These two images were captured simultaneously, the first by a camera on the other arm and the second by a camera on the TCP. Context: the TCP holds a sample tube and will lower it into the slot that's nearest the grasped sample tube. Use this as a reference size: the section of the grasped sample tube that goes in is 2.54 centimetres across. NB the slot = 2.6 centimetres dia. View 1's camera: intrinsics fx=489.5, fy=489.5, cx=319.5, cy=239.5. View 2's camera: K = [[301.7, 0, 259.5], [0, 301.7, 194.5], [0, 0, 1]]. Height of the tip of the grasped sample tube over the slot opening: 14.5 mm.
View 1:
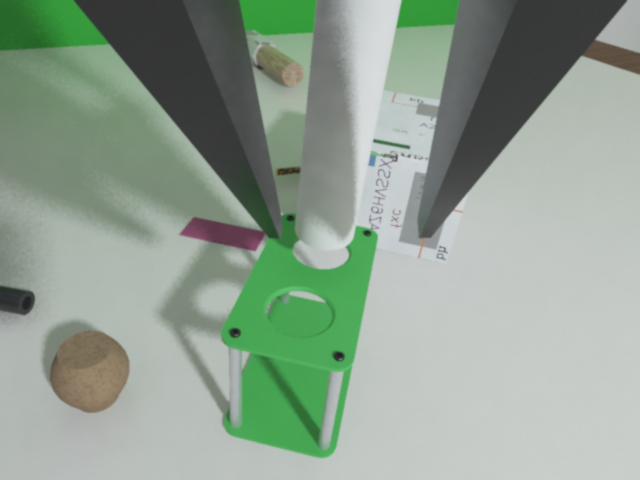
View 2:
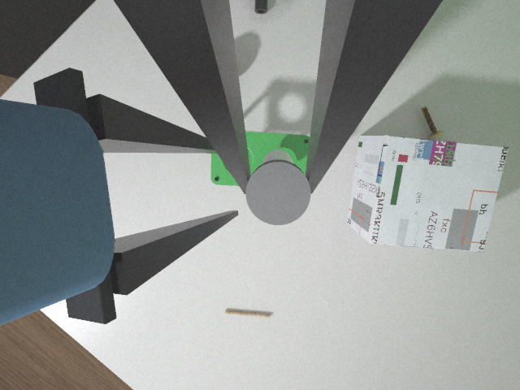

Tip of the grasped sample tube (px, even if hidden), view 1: [324, 231]
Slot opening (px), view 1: [321, 249]
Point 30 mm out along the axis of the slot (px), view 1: [327, 193]
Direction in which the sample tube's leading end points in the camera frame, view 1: [-0.10, 0.74, 0.67]
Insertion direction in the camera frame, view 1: [-0.09, 0.81, 0.59]
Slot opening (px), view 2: [283, 161]
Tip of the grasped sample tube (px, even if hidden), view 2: [277, 164]
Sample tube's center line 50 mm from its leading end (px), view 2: [277, 172]
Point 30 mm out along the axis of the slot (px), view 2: [287, 164]
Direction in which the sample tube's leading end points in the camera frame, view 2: [0.06, -0.21, 0.98]
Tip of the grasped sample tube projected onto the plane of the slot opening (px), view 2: [276, 162]
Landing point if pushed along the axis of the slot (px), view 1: [321, 258]
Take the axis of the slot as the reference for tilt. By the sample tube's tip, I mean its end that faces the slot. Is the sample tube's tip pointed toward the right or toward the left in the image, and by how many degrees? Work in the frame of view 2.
Toward the right, 5.8°
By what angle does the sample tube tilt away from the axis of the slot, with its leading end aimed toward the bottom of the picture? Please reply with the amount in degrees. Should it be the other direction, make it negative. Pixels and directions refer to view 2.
-1.5
